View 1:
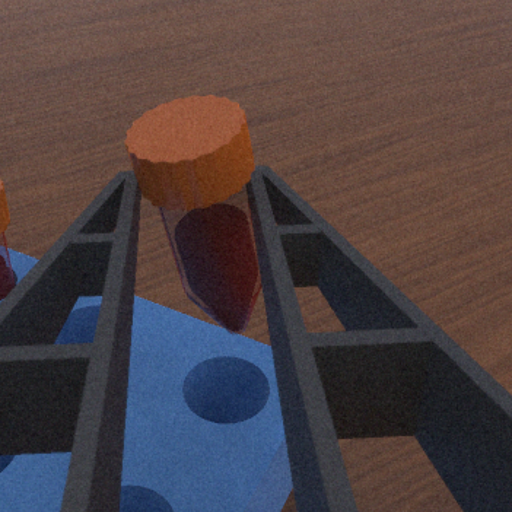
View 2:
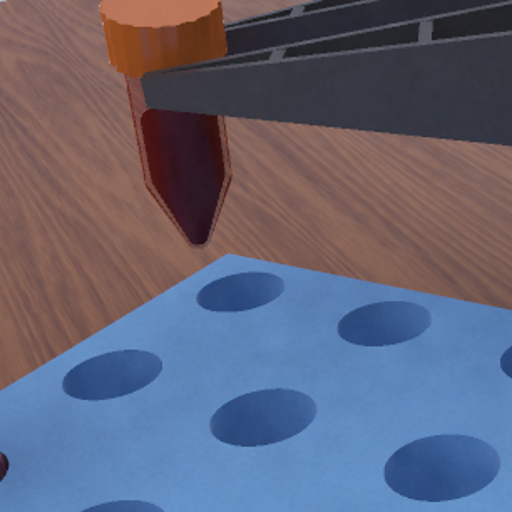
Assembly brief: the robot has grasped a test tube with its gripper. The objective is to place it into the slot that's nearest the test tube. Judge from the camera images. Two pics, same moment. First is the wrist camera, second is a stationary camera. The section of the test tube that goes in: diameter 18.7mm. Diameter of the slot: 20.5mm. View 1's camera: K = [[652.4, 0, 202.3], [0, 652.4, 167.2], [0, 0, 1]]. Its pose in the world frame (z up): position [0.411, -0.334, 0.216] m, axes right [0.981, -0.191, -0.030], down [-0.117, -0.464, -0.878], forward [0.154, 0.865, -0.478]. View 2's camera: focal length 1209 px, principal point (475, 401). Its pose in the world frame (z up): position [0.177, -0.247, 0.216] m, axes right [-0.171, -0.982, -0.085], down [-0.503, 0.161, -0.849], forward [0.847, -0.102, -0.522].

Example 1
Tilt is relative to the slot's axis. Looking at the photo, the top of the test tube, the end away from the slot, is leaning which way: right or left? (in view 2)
right

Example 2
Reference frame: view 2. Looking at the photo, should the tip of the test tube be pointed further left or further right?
It should be pointed further right.

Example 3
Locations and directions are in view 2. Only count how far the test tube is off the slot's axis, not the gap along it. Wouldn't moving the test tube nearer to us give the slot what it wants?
Yes

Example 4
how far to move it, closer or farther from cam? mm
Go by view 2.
closer, 5.1 mm

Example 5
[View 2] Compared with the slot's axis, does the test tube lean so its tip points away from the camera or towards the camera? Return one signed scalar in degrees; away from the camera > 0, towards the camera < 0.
11.4
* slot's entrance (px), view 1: (226, 388)
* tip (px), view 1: (236, 327)
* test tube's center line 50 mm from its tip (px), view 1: (192, 155)
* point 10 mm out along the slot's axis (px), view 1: (225, 356)
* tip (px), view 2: (199, 242)
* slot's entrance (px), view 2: (240, 291)
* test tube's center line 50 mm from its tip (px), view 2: (165, 33)
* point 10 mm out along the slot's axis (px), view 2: (232, 251)
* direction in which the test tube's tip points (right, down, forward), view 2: [-0.02, 0.75, 0.67]
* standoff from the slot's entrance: 11.4 mm
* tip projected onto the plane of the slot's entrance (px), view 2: (209, 288)
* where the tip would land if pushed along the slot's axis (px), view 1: (237, 362)

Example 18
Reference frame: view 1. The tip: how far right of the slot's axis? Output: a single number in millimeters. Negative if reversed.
2.7

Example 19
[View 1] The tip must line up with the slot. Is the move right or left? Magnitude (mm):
left, 2.7 mm
